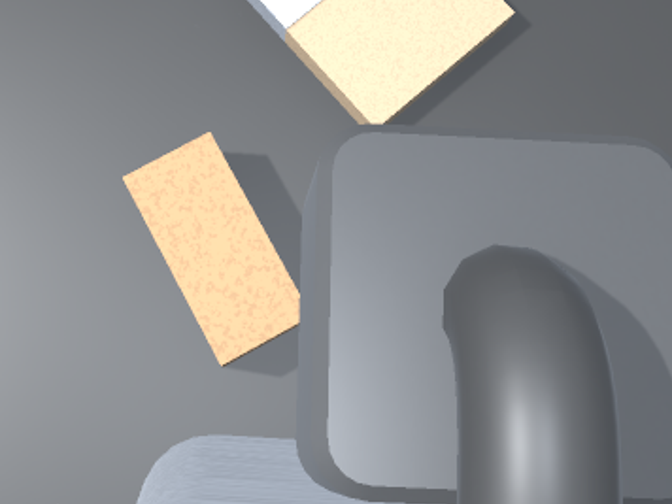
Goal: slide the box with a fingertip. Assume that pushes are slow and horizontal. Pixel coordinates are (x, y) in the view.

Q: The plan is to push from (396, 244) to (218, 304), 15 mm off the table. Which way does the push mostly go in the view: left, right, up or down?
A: left

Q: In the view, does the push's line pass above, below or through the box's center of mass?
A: Below it

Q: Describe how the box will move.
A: It slides, and turns clockwise by about 65° (seen from above).
